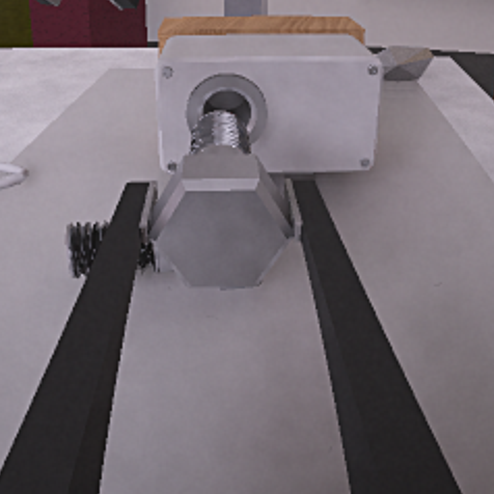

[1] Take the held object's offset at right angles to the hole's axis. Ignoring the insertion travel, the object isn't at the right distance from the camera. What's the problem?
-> It's too close to the camera.

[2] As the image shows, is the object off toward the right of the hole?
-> No

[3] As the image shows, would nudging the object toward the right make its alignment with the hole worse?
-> No
